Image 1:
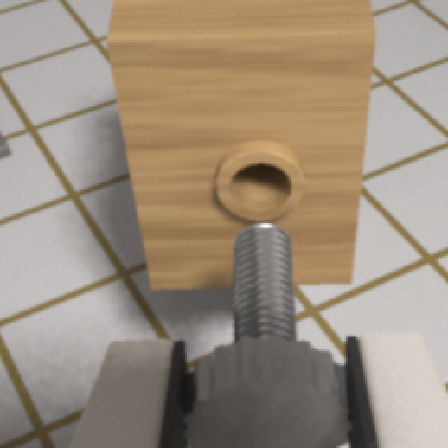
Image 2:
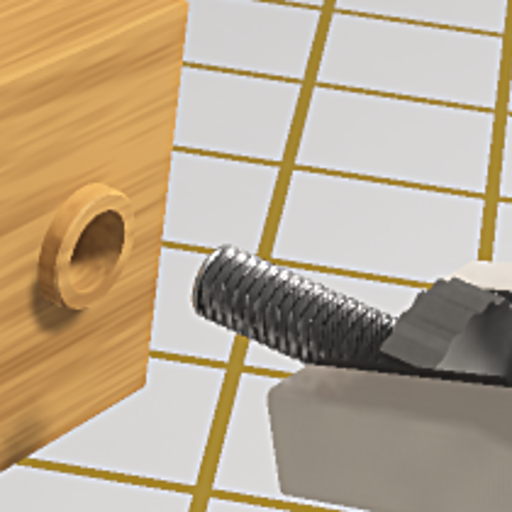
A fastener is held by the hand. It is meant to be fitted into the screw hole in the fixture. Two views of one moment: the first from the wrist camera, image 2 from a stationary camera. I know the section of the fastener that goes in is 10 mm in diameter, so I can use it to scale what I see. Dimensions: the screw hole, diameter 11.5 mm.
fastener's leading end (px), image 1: [262, 243]
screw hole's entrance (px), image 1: [260, 188]
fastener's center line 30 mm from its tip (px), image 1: [266, 389]
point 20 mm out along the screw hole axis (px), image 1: [262, 266]
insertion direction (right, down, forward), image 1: [-0.01, -0.80, 0.61]
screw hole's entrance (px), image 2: [97, 252]
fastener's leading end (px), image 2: [213, 279]
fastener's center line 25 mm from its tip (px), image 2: [382, 355]
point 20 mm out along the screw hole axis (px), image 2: [223, 309]
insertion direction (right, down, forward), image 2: [-0.78, -0.39, 0.49]
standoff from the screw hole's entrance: 18.0 mm
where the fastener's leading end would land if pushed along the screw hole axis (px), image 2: [99, 229]
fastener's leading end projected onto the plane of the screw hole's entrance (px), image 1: [260, 173]
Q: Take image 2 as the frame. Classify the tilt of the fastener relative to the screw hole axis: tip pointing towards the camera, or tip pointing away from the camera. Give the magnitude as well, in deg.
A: 0 degrees
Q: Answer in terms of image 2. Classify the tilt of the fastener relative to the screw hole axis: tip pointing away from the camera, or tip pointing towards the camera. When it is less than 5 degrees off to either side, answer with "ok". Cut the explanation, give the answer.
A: ok
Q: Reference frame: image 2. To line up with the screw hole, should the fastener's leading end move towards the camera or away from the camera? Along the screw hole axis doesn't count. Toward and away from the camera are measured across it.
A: away
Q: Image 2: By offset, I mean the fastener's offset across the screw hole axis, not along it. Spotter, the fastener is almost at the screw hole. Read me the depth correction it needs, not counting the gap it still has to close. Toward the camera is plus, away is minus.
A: -1.8 mm
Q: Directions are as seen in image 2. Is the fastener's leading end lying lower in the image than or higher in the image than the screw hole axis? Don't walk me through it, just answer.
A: higher
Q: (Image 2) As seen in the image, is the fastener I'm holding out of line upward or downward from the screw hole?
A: upward
